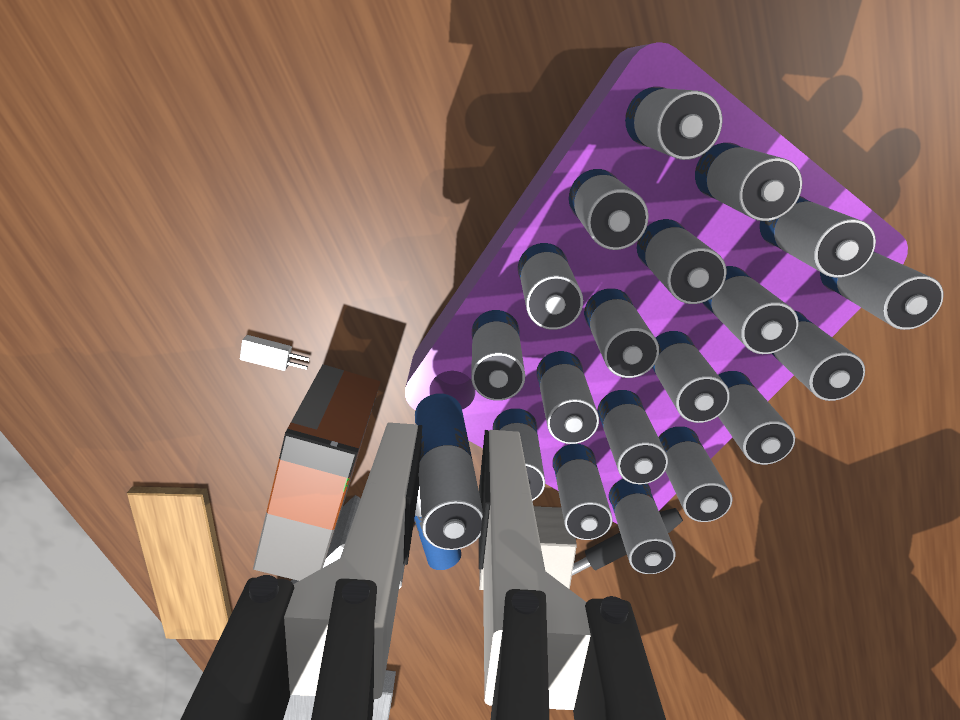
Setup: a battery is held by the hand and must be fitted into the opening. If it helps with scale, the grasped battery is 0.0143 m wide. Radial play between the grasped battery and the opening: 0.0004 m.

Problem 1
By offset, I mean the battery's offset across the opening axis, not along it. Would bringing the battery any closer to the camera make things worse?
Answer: Yes
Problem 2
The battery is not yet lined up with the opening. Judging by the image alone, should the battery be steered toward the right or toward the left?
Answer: Toward the right
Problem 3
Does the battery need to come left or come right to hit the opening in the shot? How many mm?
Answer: Right, 3.6 mm
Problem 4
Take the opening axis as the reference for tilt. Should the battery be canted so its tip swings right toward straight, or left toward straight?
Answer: Right
